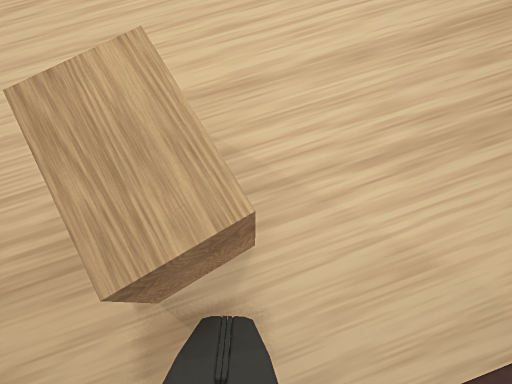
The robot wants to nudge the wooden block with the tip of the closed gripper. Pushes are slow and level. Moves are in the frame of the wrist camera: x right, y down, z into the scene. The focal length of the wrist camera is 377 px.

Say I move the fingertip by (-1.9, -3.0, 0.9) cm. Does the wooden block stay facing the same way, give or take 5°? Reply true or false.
true

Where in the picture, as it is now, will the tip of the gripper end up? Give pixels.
(181, 238)

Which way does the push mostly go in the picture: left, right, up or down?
up

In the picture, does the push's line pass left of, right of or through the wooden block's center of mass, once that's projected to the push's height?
Through it
